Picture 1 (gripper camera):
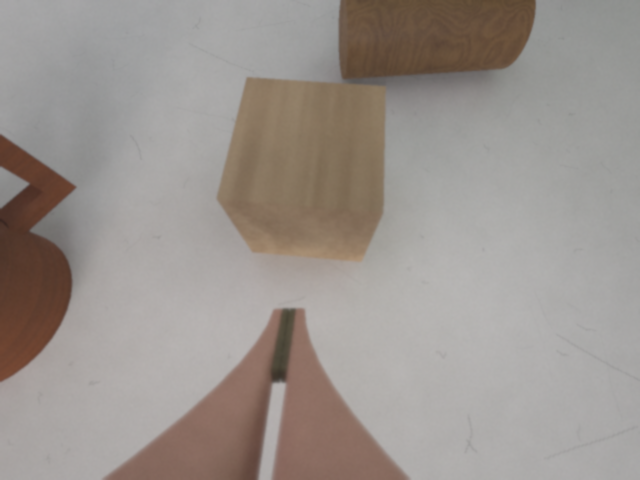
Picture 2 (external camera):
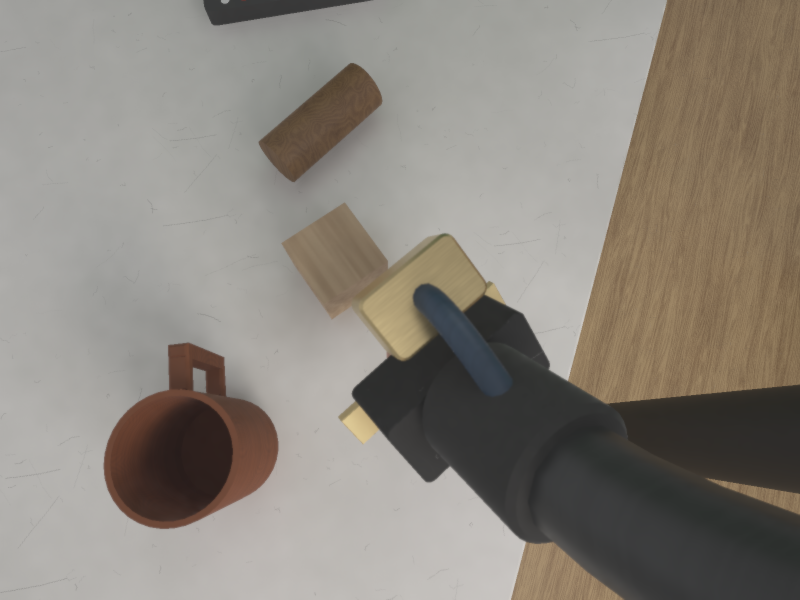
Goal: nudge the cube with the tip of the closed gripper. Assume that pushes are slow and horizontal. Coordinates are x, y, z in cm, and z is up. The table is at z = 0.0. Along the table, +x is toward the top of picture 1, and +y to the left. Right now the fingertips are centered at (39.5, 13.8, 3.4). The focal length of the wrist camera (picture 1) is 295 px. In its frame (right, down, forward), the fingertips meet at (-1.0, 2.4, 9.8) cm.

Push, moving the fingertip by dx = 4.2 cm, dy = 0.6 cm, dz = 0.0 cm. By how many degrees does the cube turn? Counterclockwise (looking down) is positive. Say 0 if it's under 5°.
-8

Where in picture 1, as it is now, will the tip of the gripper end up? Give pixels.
(279, 201)

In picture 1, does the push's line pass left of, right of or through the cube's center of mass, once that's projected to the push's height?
Left of it

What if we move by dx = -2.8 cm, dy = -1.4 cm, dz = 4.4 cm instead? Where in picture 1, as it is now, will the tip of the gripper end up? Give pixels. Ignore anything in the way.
(342, 455)
